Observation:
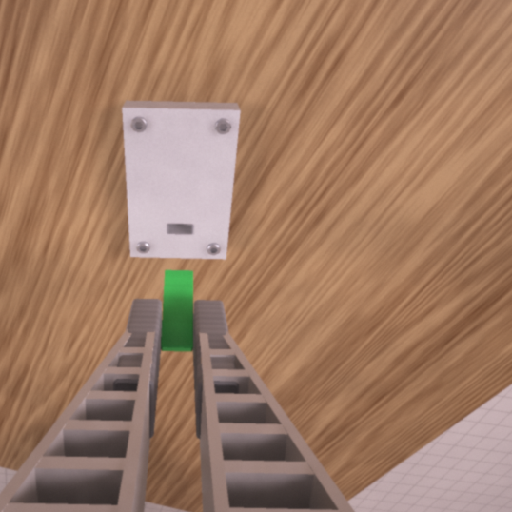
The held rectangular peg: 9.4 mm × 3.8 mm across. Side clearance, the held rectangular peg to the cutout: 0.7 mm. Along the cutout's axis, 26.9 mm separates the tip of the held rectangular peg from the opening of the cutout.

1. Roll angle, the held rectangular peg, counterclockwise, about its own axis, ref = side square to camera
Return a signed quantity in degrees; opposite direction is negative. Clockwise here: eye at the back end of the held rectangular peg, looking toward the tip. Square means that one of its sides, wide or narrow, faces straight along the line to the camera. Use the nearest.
0

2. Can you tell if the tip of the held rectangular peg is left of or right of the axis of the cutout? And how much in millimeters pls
0.0 mm

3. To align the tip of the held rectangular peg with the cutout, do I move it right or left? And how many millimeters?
0.0 mm

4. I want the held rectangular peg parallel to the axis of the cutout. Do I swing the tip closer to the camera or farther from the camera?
Farther

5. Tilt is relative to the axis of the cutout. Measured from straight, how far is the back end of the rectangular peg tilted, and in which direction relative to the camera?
19°, away from the camera
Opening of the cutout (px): (179,229)
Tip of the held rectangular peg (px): (178,272)
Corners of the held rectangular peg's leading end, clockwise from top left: (165,269), (192,270), (191,275), (165,274)
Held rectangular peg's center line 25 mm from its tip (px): (176,346)
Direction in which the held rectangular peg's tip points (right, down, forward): [0.02, -0.75, 0.66]
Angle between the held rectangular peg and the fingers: 33°
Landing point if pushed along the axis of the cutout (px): (180,228)
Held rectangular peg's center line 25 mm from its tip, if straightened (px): (177,330)
